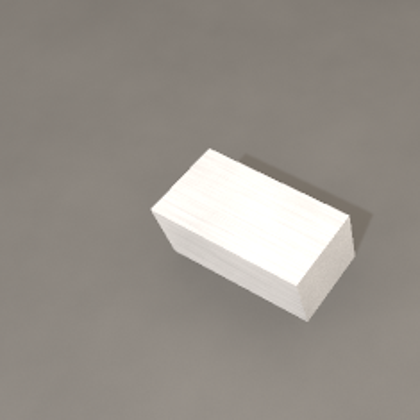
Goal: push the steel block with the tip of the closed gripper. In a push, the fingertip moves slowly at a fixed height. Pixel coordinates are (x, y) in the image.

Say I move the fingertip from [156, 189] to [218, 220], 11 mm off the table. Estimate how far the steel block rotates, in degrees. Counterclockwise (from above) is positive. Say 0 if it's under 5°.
0
